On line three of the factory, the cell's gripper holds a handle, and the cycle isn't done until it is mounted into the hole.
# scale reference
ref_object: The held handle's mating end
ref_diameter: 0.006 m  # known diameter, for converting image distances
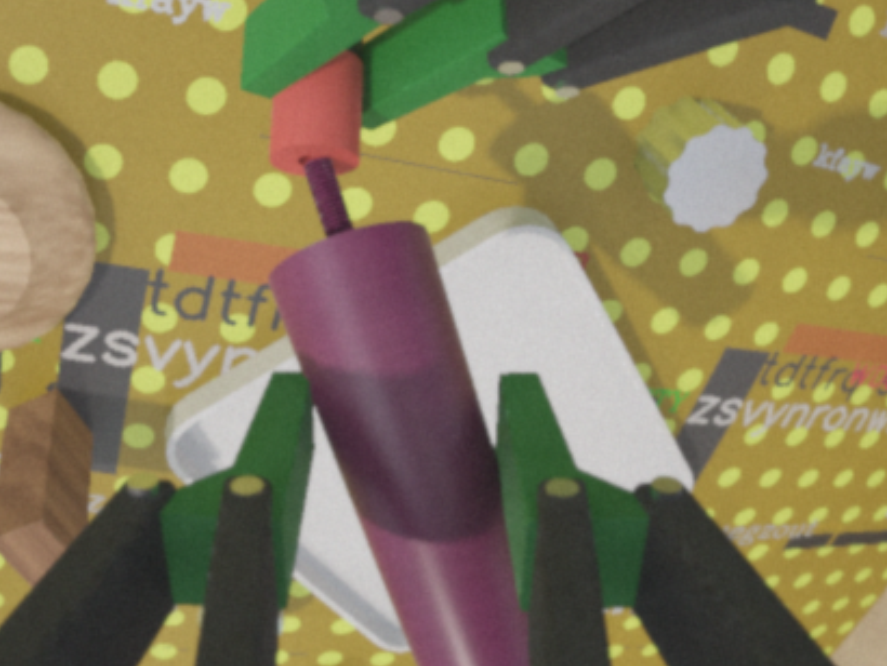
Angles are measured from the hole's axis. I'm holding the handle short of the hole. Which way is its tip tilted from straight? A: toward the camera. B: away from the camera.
B

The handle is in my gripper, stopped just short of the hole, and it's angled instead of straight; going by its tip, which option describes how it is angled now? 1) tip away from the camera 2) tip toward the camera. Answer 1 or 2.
1

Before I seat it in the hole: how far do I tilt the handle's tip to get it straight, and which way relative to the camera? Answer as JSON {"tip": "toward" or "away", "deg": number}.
{"tip": "toward", "deg": 3}

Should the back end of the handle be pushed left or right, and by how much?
Left, 19°
